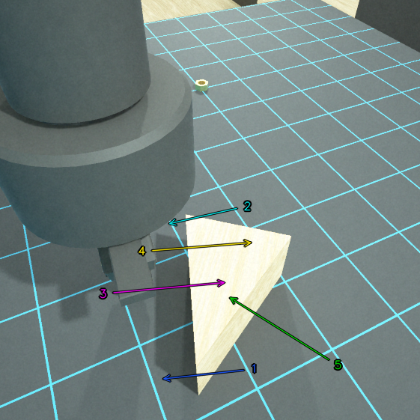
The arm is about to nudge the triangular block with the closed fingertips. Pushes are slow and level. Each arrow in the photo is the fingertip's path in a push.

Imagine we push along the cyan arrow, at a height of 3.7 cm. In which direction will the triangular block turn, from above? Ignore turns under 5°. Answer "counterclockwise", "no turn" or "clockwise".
counterclockwise
